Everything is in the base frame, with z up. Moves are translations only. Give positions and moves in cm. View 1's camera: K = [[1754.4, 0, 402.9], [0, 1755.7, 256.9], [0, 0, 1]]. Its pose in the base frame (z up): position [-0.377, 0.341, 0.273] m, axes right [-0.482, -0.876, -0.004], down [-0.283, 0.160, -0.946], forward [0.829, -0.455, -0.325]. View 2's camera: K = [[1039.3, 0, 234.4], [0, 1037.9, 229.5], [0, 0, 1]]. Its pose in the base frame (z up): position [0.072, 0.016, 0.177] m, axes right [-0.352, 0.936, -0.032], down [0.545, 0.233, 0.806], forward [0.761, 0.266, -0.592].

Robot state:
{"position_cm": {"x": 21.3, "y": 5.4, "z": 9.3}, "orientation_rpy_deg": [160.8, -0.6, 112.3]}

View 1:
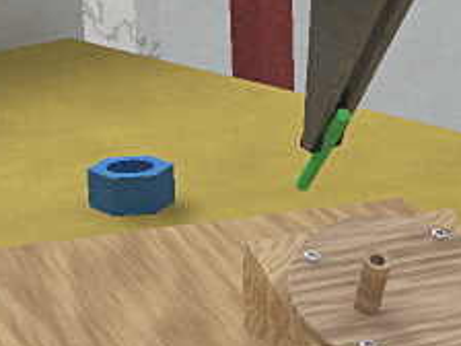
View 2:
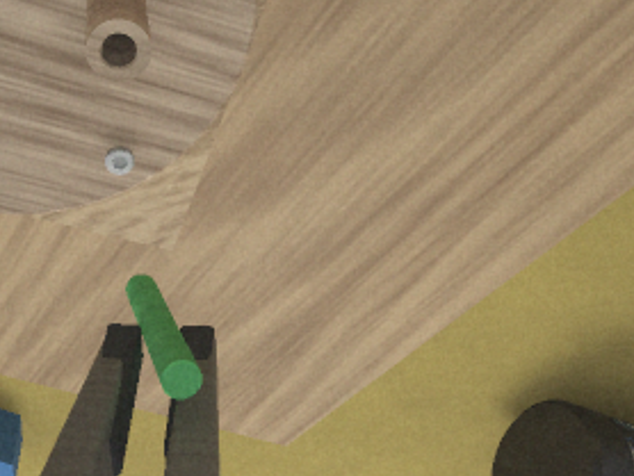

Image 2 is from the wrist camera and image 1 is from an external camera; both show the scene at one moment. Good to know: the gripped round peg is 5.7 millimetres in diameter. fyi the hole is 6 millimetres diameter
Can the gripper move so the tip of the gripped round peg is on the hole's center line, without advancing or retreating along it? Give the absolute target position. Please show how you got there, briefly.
Now at {"x": 21.3, "y": 5.4, "z": 9.3}
Move by {"x": -3.7, "y": -1.6, "z": -1.6}
x: 21.3 - 3.7 = 17.6
y: 5.4 - 1.6 = 3.8
z: 9.3 - 1.6 = 7.7
So: {"x": 17.6, "y": 3.8, "z": 7.7}
